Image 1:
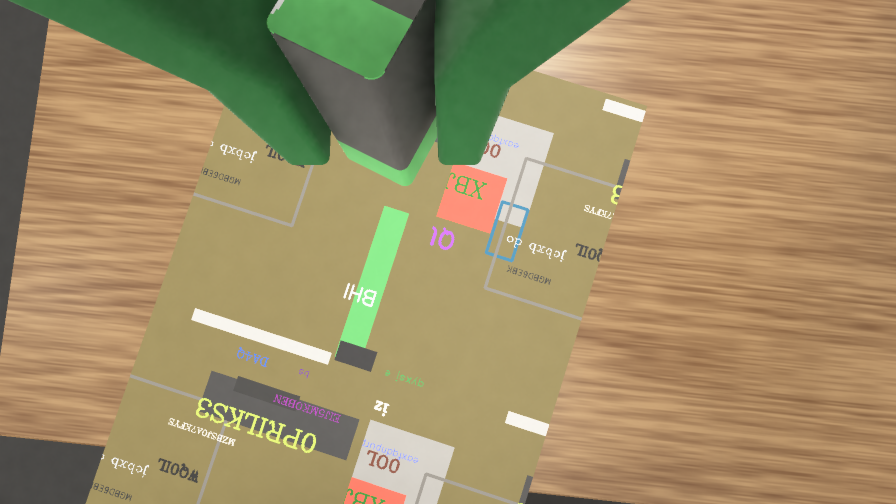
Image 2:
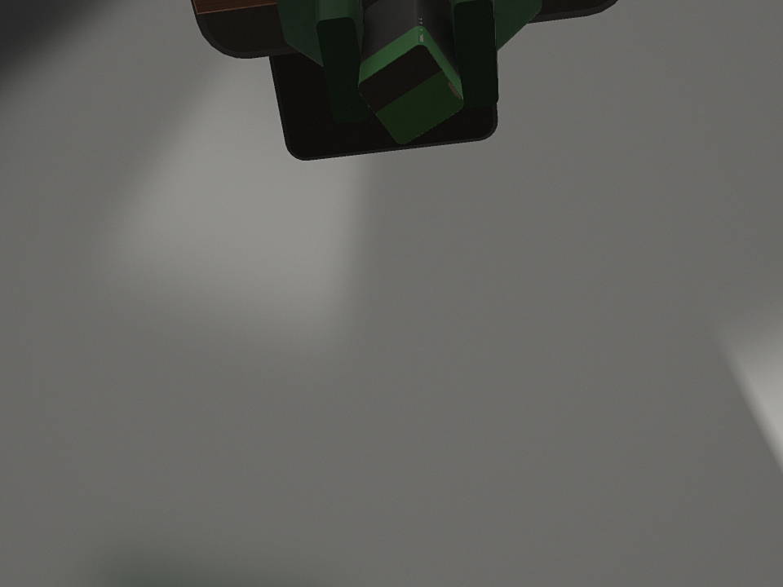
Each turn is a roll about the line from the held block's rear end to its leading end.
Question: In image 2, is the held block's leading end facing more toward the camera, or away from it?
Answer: toward
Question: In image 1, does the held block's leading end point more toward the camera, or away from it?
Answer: away
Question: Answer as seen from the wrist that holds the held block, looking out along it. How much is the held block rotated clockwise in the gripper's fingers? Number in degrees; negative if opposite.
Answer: 27.3
